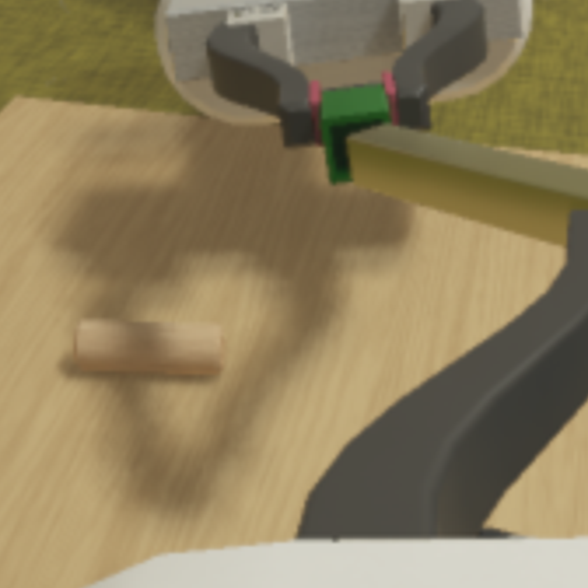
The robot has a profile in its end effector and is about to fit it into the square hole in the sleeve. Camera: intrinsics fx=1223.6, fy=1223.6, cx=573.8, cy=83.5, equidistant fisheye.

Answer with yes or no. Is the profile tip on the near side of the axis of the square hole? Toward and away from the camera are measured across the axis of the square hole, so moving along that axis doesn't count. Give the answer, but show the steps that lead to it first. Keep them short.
Tip at (371,155), square hole at (359,148)
Gap along the axis ≈ 23.8 mm
Pushed straight in, it lands at (366,119)
Its miss has a component of 27.5 px to the near side
Scale that way ≈ 4.55 px/mm
Offset = 27.5 / 4.55 = 6.0 mm
Final answer: Yes
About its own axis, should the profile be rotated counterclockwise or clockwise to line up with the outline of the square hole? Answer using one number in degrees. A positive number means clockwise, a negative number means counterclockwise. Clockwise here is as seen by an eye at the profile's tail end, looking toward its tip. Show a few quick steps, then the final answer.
Across its tip, its midline runs from (367,129) to (375,179)
Matched to the square hole, that would run from (367,129) to (375,179)
So it's rolled about 0°
Final answer: 0
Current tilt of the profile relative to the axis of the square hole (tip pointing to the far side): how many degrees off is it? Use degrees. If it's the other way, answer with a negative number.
3
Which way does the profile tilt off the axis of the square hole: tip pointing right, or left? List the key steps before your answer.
Tip at (371,155)
50 mm back along its center line: (552,201)
If it were straight, that would be at (387,257)
The difference has a component of 174.7 px right
At about 6.38 px/mm, that's 174.7 / 6.38 = 27.4 mm
Its tail end leans asin(27.4 / 50) = 33° that way, so its tip points left
Final answer: Left
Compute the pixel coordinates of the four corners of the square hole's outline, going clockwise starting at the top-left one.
(328,125), (382,118), (389,169), (335,177)
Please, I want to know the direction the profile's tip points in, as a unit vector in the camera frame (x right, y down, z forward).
[-0.70, -0.11, 0.70]
